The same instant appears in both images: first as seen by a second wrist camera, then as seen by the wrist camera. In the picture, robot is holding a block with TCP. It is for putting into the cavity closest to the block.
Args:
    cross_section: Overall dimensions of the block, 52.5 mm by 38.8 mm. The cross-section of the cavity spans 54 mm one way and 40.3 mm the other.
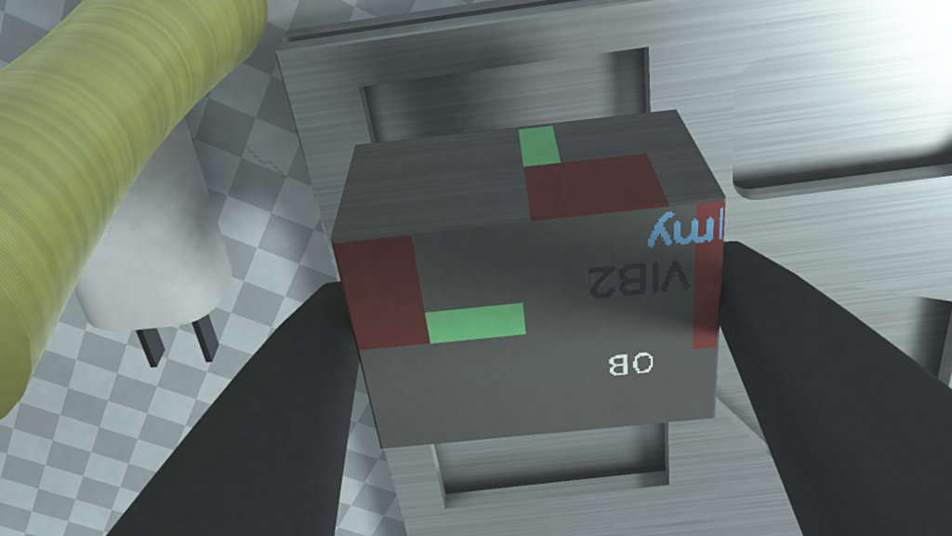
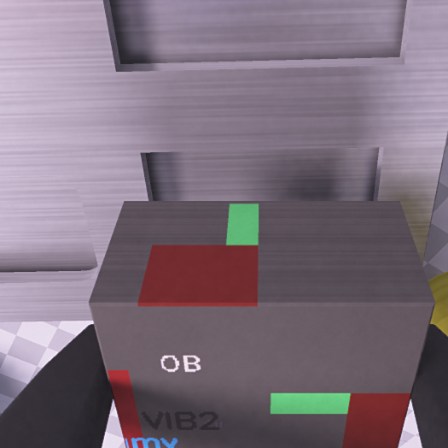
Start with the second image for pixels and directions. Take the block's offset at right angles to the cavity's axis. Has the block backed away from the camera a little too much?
No
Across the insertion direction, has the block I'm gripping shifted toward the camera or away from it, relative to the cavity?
It has shifted toward the camera.
